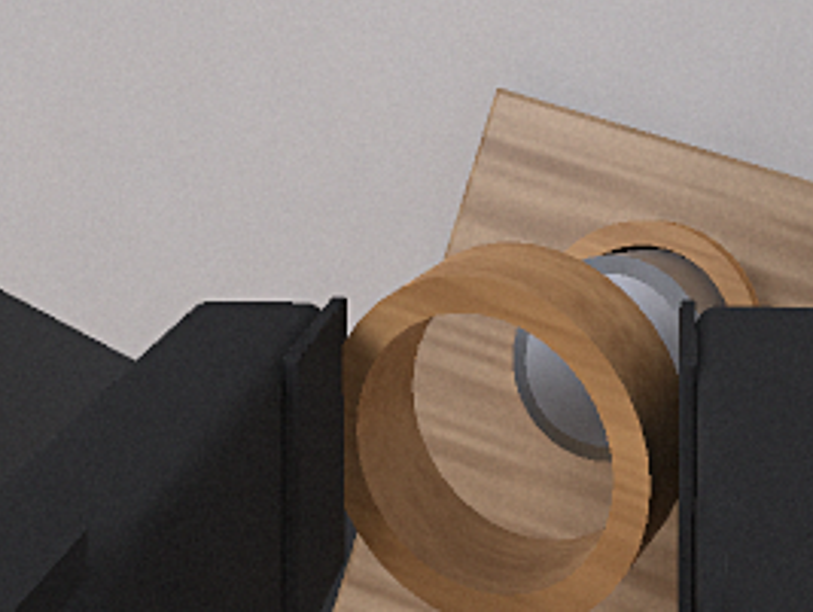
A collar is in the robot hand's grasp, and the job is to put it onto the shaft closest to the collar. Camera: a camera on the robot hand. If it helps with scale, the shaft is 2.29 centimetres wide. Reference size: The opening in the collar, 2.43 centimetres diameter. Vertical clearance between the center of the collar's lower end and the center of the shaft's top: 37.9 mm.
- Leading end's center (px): (530, 408)
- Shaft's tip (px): (606, 358)
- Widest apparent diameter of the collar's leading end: 349 px
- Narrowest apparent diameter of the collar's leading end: 287 px
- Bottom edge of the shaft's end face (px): (605, 445)
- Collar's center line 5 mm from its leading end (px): (504, 432)
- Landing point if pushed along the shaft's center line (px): (607, 367)
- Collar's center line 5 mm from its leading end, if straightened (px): (517, 415)
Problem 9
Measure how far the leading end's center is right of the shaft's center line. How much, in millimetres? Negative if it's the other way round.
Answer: 0.1
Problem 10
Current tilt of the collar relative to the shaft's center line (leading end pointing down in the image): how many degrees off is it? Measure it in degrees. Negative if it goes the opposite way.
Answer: -16.4
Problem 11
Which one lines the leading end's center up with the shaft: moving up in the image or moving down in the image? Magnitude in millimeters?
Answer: 0.9 mm up
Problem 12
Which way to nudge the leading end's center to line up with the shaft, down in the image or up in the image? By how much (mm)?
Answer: 0.9 mm up
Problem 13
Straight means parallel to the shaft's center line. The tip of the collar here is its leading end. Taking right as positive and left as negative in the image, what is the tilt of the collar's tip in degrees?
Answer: 13.5°
